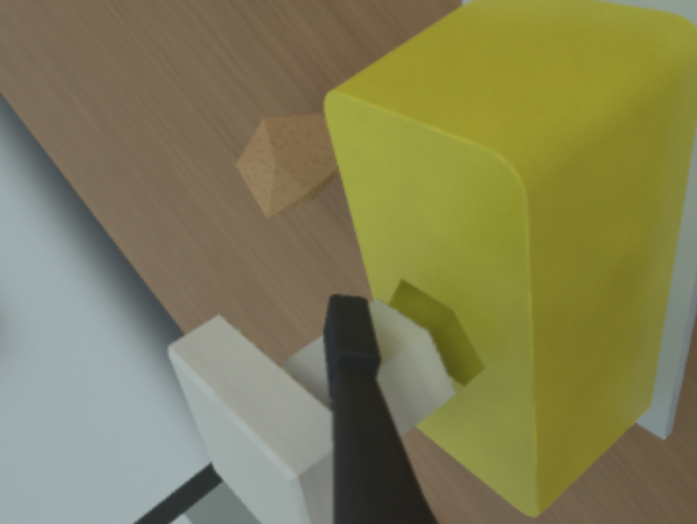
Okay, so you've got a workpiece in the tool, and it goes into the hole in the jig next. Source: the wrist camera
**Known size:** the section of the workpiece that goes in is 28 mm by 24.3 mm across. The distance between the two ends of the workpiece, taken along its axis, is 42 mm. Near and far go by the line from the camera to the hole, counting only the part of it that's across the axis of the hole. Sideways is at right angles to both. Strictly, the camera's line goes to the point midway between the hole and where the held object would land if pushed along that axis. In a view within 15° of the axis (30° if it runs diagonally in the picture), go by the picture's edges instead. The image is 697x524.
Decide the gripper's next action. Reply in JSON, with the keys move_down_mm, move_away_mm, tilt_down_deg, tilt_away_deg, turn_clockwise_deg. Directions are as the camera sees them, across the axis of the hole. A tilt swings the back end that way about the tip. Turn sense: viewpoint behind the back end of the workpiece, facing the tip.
{"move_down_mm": 0.0, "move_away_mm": 0.0, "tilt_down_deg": 3, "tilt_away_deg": 6, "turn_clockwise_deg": -2}
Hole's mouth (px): x=433, y=333
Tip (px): x=408, y=354
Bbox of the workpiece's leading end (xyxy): [368, 304, 451, 403]
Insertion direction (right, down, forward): [0.77, -0.58, 0.26]
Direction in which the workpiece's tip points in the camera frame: [0.78, -0.51, 0.36]
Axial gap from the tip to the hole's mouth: 7.4 mm
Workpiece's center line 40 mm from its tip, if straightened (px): x=257, y=477
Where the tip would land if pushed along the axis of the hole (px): x=433, y=333
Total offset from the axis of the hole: 0.1 mm
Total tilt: 7 degrees
